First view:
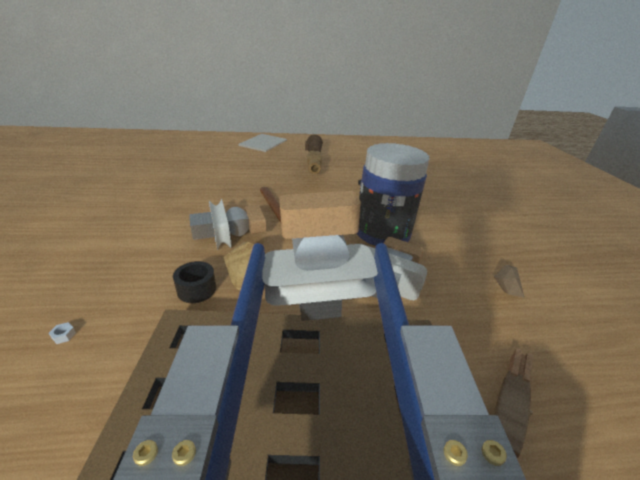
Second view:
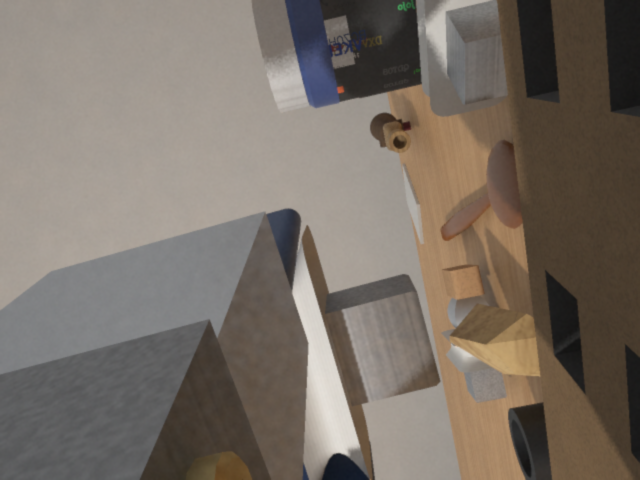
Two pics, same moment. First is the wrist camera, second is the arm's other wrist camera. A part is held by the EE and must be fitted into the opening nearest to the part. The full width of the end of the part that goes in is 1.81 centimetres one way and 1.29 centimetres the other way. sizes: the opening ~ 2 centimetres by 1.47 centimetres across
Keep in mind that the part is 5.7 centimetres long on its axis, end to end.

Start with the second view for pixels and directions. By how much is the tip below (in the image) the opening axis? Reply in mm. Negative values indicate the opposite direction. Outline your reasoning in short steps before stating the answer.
Tip at [424, 325], opening at [564, 329]
Gap along the axis ≈ 26.7 mm
Pushed straight in, it lands at [566, 297]
Its miss has a component of 31.3 px toward the top of the picture
Scale that way ≈ 5.43 px/mm
Offset = 31.3 / 5.43 = 5.8 mm
Answer: -5.8
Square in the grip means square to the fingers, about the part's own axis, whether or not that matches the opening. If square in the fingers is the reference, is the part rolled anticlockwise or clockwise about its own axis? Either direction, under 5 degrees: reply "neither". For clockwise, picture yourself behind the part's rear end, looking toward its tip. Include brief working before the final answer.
Across its tip, its midline runs from [412, 283] to [435, 367]
Square in the fingers, that would run from [413, 285] to [433, 364]
So it's rolled about 8° anticlockwise
Answer: anticlockwise
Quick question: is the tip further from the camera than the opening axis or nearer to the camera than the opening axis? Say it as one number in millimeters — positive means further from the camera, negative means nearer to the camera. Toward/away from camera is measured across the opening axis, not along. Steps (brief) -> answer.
The second view: tip at [424, 325], opening at [564, 329]
The first view: tip at [319, 309], opening at [300, 341]
Let g be the gap along the axis, d the offset away from the second view's camera, and s the offset downward in the second view
s ≈ -5.8 mm
In the second view it looks 23.5 mm out along the axis: 0.95 g + 0.3 d + 0.01 s = 23.5
In the first view it looks 14.5 mm out along the axis: 0.63 g + 0.68 d - 0.38 s = 14.5
Solving: g = 27.0 mm, d = -6.9 mm
Answer: -6.9
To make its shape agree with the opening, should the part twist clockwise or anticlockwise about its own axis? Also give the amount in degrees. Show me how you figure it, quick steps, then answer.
Across its tip, its midline runs from [412, 283] to [435, 367]
Matched to the opening, that would run from [413, 285] to [433, 364]
So it's rolled about 8° anticlockwise
Answer: clockwise, 8 degrees
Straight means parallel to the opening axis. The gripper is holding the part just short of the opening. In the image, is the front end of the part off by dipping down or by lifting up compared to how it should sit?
up
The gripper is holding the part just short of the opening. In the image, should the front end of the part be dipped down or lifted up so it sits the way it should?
down
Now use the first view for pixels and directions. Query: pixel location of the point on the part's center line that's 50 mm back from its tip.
[319, 215]
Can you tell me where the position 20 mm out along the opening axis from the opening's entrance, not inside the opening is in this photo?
[301, 314]
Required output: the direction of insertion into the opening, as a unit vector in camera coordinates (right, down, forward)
[-0.06, 0.82, 0.57]
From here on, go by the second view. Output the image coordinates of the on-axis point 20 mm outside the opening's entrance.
[462, 349]
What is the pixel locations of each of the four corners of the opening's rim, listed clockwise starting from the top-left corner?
[544, 269], [577, 299], [585, 395], [553, 355]
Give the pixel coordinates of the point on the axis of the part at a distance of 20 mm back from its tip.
[321, 351]
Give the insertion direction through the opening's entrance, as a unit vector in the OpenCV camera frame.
[0.98, -0.21, -0.07]
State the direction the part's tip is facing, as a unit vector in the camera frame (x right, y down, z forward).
[0.96, -0.26, -0.09]
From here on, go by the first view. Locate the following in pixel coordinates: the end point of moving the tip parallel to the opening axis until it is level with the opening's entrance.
[316, 346]
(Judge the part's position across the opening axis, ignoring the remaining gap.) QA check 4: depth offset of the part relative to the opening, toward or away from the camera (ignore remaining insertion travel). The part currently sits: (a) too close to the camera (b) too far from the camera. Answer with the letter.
a
